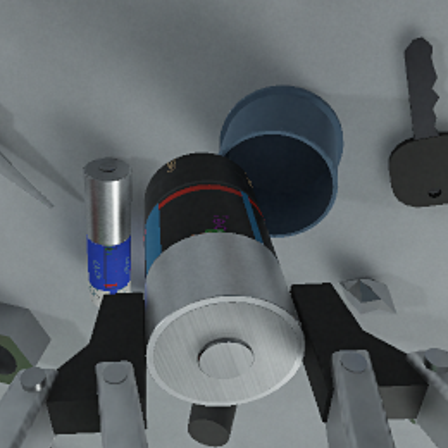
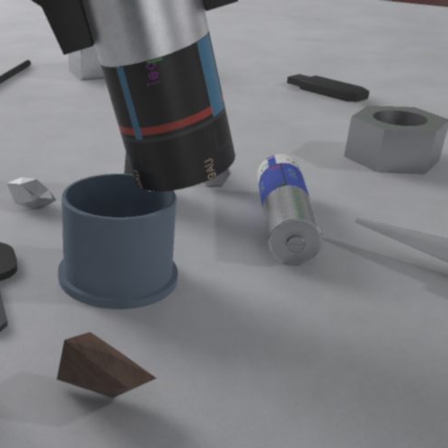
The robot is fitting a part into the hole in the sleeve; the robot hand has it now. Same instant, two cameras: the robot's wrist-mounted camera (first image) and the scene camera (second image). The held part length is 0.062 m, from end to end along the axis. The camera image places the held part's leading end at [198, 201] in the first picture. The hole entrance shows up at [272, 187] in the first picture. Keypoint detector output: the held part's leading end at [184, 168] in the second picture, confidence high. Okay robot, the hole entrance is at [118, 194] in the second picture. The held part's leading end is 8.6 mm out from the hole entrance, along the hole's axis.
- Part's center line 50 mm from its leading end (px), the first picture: [218, 318]
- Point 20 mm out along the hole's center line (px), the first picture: [265, 223]
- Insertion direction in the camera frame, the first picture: [0.27, -0.54, 0.79]
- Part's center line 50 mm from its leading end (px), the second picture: [144, 11]
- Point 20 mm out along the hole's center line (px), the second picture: [119, 135]
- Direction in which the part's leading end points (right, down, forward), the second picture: [0.30, 0.84, 0.46]
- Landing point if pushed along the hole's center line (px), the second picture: [182, 193]
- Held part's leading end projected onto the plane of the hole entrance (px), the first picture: [203, 187]
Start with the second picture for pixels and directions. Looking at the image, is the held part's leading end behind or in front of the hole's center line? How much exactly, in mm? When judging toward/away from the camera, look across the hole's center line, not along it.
Behind, 2.8 mm
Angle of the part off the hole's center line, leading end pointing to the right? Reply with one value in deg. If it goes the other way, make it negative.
17
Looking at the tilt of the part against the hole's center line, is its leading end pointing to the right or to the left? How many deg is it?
Right, 17 degrees
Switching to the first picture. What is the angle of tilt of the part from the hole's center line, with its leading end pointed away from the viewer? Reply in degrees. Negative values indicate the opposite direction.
3
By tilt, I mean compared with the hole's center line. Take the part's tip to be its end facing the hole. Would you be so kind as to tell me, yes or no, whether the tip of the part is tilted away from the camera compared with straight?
Yes
